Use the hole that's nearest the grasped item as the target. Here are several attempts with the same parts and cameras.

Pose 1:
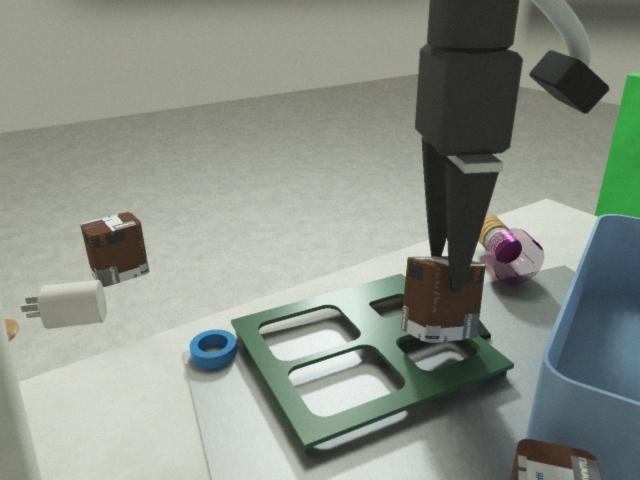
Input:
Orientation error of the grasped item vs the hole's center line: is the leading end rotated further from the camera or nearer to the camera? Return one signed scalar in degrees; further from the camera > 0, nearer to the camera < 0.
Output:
-19

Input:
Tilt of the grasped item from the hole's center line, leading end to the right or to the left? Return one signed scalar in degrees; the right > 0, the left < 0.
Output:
0

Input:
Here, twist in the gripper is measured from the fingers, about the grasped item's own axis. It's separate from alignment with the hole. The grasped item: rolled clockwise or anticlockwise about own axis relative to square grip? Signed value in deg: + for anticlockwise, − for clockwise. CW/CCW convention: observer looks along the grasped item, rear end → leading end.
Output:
18

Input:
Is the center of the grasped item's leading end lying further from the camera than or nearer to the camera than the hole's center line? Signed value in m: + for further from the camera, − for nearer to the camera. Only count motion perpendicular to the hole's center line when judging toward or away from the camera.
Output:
0.0010

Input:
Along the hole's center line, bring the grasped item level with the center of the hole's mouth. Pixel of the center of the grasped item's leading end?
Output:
(437,344)

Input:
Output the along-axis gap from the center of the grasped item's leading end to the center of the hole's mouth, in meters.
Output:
0.0114

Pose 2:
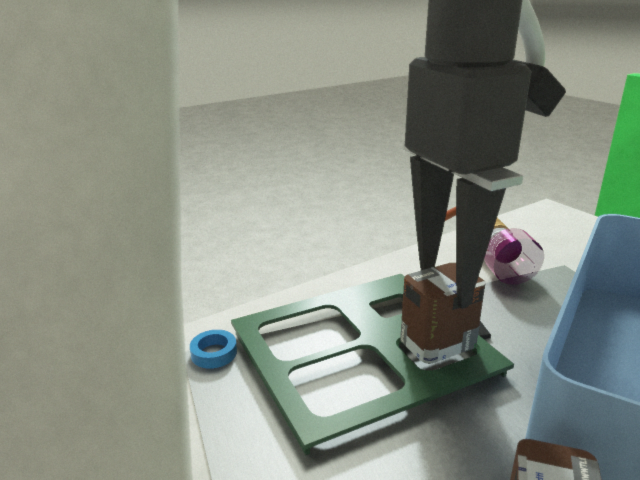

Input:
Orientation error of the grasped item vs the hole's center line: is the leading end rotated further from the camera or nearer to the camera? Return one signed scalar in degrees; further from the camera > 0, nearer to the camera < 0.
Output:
0

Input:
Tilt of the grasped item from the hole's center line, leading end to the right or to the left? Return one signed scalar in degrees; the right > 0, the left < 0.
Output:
0

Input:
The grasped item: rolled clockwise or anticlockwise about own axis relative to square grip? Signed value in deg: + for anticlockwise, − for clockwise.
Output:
0

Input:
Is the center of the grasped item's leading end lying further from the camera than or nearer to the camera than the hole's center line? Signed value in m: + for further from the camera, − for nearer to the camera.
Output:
0.0000

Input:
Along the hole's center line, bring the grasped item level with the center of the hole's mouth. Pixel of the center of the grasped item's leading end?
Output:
(437,345)

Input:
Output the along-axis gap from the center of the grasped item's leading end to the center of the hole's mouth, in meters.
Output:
0.0033

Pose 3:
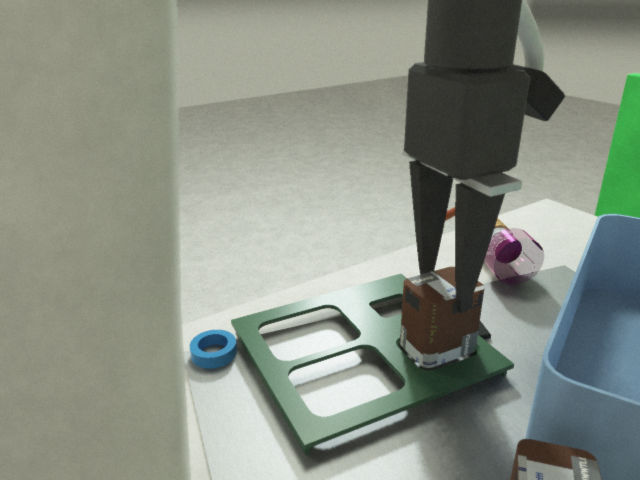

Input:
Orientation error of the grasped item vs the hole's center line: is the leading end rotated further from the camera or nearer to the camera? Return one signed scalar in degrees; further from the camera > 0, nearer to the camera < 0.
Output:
0

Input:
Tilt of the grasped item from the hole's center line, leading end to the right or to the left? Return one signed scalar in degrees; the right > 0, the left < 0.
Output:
0

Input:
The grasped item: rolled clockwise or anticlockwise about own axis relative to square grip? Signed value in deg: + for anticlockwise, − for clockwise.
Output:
0

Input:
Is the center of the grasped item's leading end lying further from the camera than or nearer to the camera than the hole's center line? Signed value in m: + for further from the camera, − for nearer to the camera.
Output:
-0.0007

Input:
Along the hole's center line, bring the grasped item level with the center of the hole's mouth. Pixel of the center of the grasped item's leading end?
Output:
(437,346)

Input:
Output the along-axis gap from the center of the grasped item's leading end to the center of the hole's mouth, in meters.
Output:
0.0002

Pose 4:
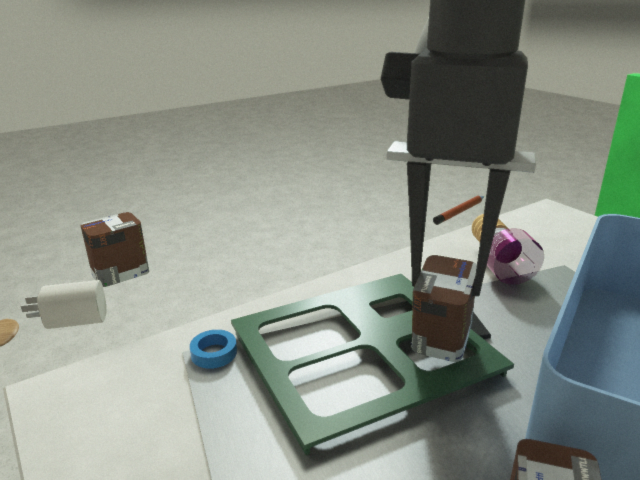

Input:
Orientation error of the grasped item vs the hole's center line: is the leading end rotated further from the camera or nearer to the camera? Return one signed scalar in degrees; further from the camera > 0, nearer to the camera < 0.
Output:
10

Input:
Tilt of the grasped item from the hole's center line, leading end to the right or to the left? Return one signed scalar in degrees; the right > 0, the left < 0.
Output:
2

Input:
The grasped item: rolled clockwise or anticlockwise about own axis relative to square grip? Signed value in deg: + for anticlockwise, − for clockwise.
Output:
-5

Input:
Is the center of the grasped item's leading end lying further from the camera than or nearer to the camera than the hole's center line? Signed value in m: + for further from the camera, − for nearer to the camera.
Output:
0.0032

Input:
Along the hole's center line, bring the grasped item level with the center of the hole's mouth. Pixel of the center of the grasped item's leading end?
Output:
(441,343)

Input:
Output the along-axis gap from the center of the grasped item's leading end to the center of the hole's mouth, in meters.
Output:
0.0087

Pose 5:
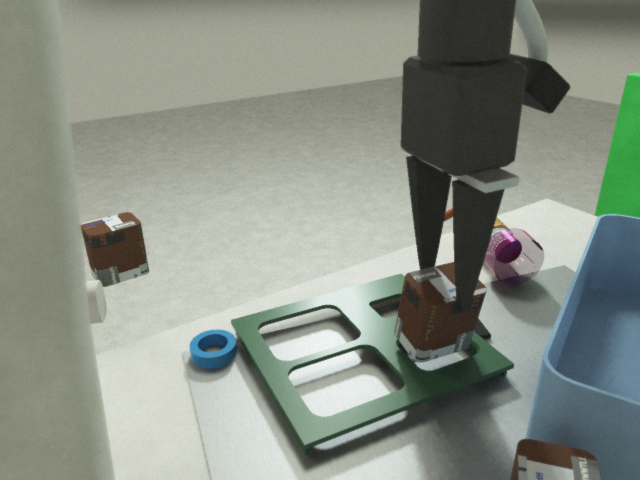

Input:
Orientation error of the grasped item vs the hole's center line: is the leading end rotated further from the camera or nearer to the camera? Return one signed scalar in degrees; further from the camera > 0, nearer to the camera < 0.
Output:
7

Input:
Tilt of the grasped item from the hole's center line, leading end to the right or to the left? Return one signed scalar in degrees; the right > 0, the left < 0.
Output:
-6

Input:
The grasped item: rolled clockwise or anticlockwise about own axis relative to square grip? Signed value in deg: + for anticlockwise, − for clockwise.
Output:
0

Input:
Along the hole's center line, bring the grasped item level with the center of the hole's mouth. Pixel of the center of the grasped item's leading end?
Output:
(430,345)

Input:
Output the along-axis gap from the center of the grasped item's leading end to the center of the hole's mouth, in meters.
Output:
0.0061

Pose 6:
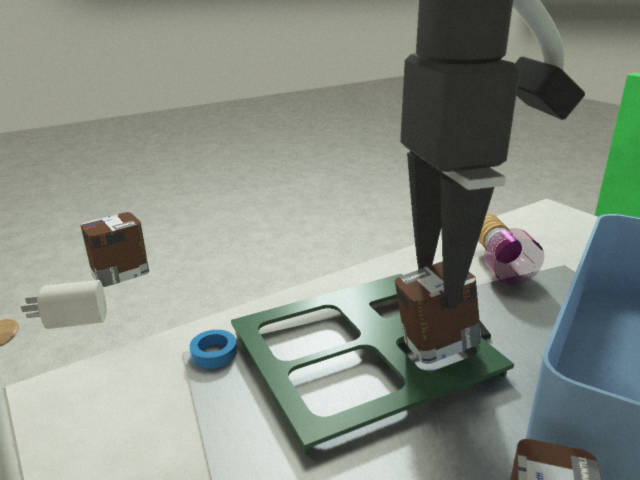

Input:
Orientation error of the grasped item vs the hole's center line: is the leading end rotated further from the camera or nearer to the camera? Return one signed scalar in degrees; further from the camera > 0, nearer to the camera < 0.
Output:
4

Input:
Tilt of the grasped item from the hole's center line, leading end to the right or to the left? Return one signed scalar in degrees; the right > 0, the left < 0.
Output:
10

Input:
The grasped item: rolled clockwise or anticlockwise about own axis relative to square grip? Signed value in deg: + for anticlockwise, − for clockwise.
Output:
3

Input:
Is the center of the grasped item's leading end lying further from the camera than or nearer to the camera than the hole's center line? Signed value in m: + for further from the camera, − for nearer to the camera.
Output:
-0.0010

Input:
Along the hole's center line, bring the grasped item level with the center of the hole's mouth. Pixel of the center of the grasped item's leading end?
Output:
(441,346)

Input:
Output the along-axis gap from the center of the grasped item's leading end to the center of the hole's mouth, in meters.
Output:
0.0061

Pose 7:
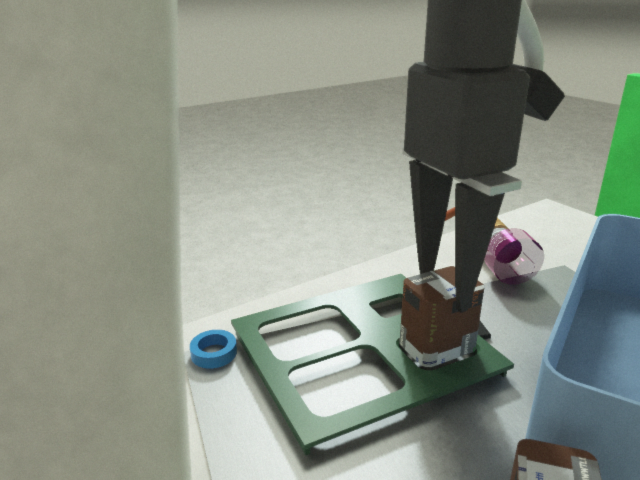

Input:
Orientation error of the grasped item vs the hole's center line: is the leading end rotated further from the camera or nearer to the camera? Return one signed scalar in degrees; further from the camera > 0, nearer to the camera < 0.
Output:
0

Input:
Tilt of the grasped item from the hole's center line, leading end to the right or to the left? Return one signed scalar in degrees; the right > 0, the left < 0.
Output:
0

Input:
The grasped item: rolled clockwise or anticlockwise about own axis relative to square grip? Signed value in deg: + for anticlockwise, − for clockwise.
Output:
0

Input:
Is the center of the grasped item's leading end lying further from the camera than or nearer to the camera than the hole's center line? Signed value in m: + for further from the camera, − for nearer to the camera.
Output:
-0.0006

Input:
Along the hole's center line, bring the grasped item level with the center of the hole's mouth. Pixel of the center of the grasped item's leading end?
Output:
(437,345)

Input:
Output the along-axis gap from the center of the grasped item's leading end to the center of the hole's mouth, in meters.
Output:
0.0004
